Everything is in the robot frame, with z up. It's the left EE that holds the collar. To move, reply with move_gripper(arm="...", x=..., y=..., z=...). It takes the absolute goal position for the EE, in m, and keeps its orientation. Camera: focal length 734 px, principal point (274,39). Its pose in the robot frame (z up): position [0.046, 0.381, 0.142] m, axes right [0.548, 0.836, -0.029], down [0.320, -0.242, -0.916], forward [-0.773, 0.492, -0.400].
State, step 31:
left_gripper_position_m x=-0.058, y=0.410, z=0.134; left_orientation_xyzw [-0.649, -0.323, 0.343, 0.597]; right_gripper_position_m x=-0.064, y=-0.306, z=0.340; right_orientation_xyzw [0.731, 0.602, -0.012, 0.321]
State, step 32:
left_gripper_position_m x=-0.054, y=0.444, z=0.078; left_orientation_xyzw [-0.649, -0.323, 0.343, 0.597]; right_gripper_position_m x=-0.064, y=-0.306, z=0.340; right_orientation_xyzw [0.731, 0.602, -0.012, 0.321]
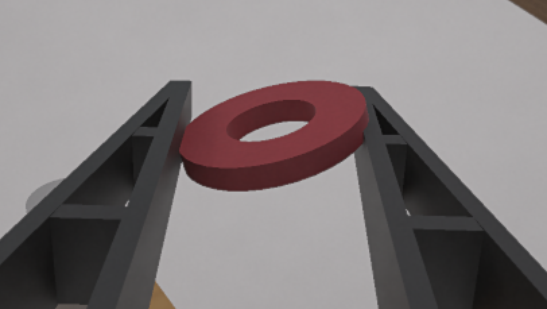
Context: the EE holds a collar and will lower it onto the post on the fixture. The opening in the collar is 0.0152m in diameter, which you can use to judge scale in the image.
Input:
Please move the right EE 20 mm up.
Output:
move_gripper(arm="right", x=-0.064, y=-0.306, z=0.360)

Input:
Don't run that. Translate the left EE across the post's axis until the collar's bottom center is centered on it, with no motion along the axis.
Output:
move_gripper(arm="left", x=-0.071, y=0.413, z=0.078)
